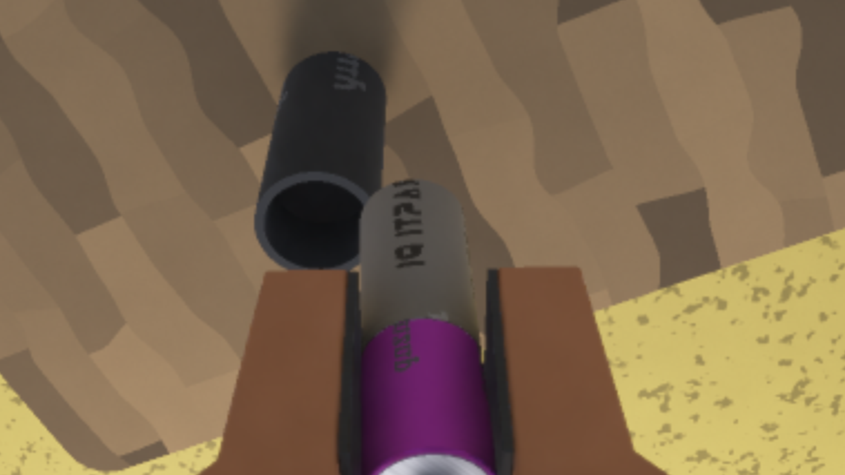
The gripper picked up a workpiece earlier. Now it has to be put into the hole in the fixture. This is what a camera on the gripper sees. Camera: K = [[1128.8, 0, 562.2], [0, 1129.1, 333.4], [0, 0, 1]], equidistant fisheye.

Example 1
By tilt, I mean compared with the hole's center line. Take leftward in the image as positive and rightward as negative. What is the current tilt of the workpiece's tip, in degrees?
2°

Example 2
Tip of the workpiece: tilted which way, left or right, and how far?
2° to the left

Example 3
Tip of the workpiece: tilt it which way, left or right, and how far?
2° to the right

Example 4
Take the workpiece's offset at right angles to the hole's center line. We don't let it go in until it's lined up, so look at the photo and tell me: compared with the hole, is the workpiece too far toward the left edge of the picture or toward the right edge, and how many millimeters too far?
Toward the right edge, 13.8 mm

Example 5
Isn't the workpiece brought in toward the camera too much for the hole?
Yes

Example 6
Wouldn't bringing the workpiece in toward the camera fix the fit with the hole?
No

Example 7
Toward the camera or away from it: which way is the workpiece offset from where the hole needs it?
Toward
